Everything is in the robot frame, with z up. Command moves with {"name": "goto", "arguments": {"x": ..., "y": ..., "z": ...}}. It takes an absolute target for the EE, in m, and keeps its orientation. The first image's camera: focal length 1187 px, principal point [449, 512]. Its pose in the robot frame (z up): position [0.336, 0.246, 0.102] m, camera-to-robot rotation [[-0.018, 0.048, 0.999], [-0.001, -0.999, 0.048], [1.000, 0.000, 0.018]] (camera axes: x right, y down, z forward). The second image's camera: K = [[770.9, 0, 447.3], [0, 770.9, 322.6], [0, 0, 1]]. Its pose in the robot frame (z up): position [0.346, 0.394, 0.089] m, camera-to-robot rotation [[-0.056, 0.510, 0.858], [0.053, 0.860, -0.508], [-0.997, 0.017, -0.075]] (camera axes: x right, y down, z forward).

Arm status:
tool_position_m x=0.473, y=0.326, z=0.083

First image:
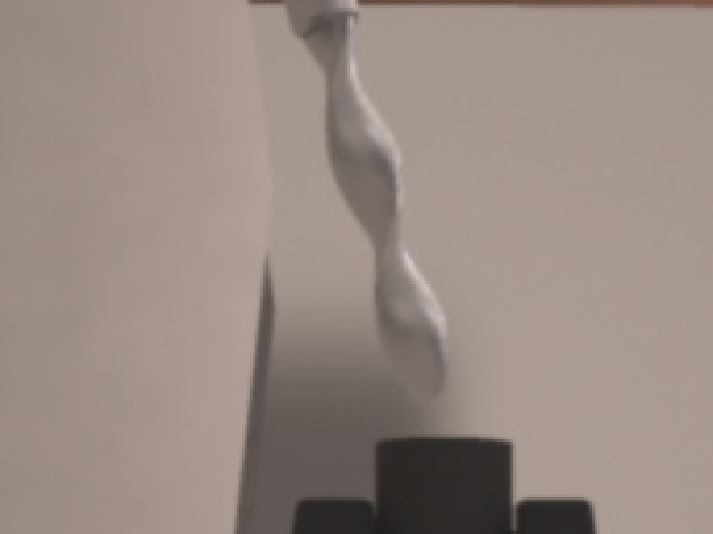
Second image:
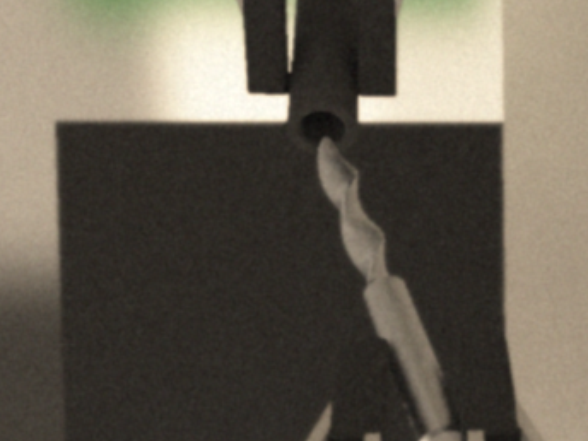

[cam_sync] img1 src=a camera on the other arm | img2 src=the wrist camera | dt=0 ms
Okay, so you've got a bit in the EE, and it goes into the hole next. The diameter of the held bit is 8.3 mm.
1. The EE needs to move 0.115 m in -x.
{"name": "goto", "arguments": {"x": 0.358, "y": 0.326, "z": 0.083}}
